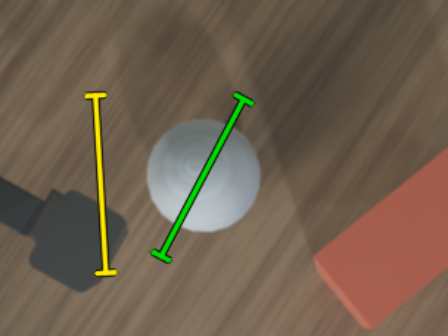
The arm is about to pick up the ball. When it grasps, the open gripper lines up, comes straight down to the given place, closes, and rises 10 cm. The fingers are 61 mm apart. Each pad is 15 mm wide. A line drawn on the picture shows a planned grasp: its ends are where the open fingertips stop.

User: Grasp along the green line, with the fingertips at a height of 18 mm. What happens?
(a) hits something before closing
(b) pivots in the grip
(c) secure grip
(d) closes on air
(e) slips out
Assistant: c
